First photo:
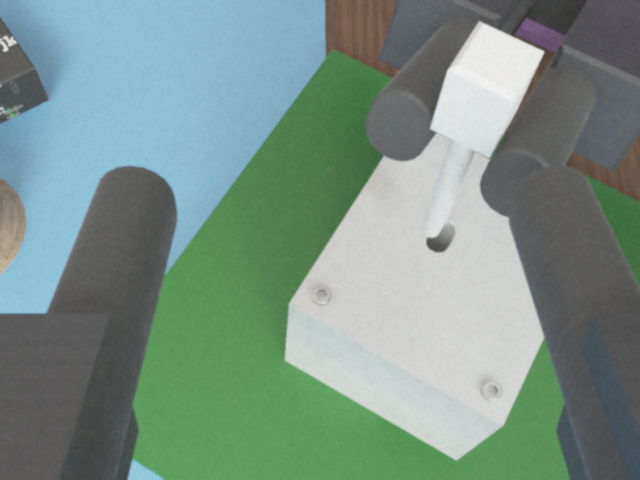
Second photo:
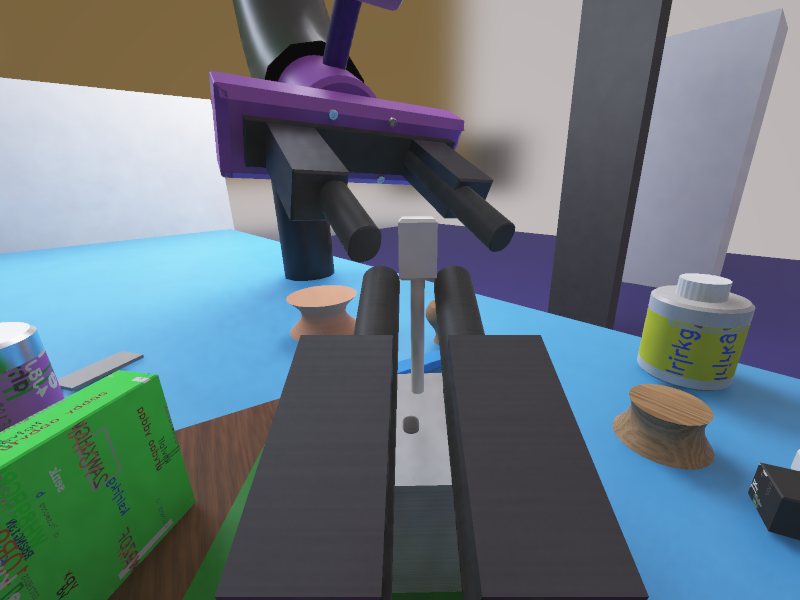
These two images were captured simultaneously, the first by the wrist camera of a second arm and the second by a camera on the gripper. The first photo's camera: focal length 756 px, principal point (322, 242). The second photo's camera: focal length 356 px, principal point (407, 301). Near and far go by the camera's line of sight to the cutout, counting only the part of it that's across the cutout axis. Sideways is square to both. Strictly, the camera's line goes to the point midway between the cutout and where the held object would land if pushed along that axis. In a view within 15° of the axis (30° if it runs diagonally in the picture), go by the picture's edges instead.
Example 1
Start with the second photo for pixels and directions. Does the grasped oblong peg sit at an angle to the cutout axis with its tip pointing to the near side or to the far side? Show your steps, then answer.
If it were straight, the grasped oblong peg would be seen about 57° from end-on
It's seen about 58° from end-on
Its tail end leans 58 - 57 = 1° to the far side, so its tip points to the near side
=> Near side
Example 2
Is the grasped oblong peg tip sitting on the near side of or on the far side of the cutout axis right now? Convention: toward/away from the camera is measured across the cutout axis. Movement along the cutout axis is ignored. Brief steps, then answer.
The second photo: tip at (417, 388), cutout at (411, 424)
The first photo: tip at (433, 223), cutout at (441, 235)
Let g be the gap along the axis, d the offset away from the second photo's camera, and s the offset to the right in the second photo
s ≈ 2.5 mm
In the second photo it looks 12.1 mm out along the axis: 0.78 g + 0.62 d - 0.01 s = 12.1
In the first photo it looks 1.9 mm out along the axis: 0.48 g - 0.87 d + 0.06 s = 1.9
Solving: g = 11.9 mm, d = 4.6 mm
=> Far side
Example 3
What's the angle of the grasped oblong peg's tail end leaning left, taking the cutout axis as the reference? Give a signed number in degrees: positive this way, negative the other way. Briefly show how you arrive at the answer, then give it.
Tip at (417, 388)
50 mm back along its center line: (417, 250)
If it were straight, that would be at (414, 251)
The difference has a component of 2.8 px right
At about 3.17 px/mm, that's 2.8 / 3.17 = 0.9 mm
Its tail end leans asin(0.9 / 50) = 1° that way, so its tip points left
=> -1
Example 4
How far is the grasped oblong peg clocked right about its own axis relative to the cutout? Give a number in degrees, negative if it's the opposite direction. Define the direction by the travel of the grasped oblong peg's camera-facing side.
0
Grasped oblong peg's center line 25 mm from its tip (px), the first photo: (454, 168)
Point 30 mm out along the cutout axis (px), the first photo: (470, 173)
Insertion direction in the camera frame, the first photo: [-0.07, 0.43, 0.90]
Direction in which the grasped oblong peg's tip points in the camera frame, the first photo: [-0.04, 0.42, 0.91]
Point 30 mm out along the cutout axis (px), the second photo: (409, 349)
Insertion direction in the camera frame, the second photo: [0.03, 0.94, 0.33]
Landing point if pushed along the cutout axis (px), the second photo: (417, 416)
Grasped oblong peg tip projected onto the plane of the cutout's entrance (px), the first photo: (424, 245)
